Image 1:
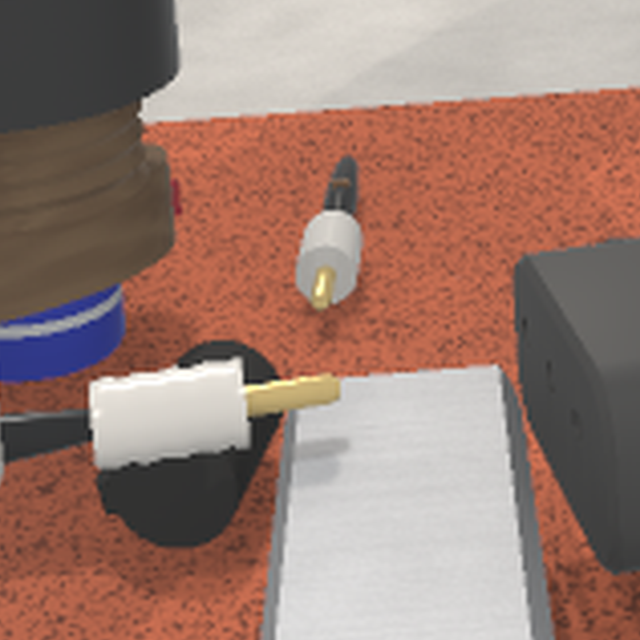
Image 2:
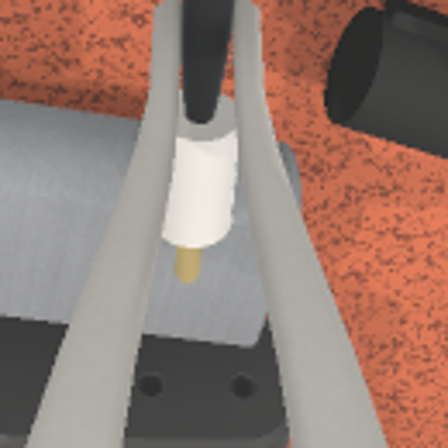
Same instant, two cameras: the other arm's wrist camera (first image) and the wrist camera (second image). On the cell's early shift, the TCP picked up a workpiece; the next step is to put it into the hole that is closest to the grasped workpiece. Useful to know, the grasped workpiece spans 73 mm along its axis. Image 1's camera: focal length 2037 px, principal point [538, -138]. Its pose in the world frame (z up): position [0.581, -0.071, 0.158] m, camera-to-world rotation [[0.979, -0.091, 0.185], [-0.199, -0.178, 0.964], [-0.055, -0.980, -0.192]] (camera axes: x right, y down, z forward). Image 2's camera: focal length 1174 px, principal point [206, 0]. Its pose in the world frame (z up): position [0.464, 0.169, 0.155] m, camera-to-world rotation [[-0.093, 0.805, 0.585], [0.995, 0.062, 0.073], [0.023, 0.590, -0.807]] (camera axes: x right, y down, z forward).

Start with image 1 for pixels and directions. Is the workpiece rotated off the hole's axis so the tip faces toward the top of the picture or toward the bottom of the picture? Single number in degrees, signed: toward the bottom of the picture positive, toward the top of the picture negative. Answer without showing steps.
0

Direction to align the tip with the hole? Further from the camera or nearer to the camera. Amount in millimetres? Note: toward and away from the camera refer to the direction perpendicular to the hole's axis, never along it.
nearer, 3.4 mm

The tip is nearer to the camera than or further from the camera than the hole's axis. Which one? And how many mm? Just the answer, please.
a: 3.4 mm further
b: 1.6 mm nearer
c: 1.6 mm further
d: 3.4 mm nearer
a
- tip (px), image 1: [339, 387]
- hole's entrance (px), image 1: [550, 377]
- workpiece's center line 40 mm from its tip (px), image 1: [27, 435]
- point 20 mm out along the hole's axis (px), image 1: [401, 400]
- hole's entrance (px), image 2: [151, 384]
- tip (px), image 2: [186, 276]
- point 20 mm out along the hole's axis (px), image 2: [156, 303]
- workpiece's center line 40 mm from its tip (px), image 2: [203, 66]
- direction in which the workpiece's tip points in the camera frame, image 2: [-0.06, 0.81, 0.59]
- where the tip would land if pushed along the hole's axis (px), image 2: [177, 390]
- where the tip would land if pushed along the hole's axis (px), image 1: [542, 356]
